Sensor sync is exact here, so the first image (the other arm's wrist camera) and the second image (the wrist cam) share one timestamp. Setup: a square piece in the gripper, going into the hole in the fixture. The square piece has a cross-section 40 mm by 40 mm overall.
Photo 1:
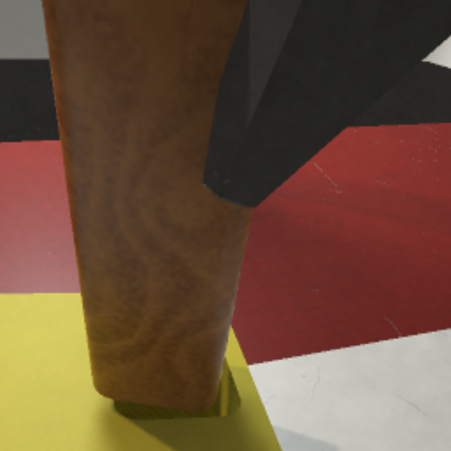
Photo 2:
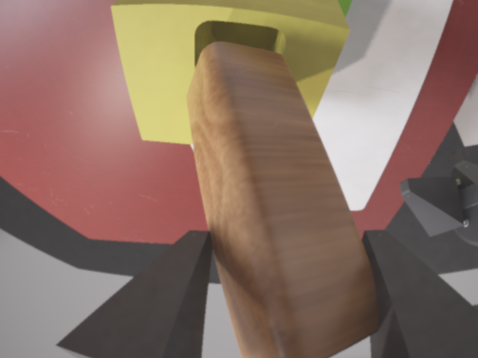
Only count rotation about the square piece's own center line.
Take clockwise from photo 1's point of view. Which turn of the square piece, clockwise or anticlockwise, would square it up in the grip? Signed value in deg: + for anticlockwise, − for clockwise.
30

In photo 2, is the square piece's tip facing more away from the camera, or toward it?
away

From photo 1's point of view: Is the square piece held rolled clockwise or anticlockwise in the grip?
clockwise

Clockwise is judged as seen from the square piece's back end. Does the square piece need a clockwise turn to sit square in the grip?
no

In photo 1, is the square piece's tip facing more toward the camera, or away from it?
away

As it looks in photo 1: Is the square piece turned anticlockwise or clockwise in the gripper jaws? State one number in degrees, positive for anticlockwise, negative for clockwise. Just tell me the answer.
-30
